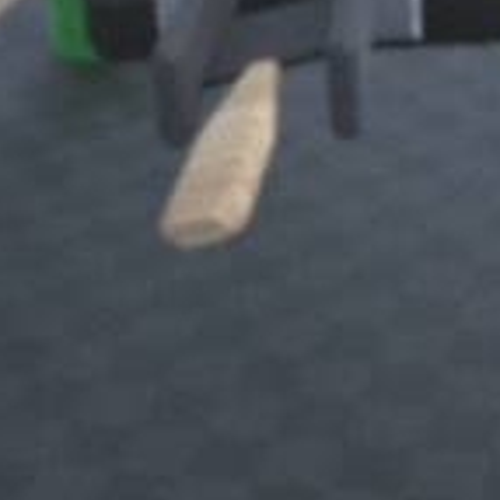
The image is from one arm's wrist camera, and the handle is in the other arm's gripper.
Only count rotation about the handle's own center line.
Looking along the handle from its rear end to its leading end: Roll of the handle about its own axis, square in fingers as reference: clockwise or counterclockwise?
Clockwise
